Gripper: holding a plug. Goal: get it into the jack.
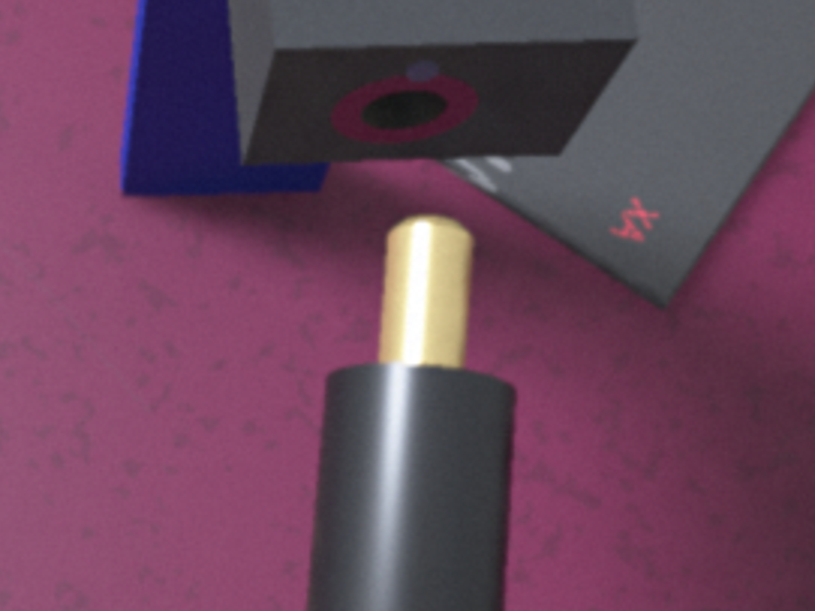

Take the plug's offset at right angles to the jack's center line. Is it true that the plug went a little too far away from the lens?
No
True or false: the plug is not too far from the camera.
True
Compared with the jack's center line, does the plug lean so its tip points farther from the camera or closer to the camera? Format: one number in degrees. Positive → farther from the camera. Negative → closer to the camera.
-3.1
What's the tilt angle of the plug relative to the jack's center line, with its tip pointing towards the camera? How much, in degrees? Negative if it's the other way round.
3.1
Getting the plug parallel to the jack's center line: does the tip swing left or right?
left
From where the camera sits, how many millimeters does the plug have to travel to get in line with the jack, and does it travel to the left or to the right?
0.9 mm, to the left
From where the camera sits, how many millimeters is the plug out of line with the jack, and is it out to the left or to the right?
0.9 mm, to the right
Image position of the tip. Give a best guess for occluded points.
(431, 226)
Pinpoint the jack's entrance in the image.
(403, 109)
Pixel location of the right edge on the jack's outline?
(447, 103)
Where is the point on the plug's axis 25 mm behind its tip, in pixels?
(404, 602)
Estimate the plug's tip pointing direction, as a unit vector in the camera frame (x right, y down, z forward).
[0.12, -0.96, 0.24]
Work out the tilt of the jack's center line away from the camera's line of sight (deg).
63.4°
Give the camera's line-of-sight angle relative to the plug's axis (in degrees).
70.8°
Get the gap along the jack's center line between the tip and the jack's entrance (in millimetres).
10.3 mm
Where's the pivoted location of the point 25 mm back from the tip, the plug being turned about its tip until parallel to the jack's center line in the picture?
(478, 599)
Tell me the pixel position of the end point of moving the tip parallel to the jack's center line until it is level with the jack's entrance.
(414, 89)
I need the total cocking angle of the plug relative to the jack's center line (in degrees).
10.9°
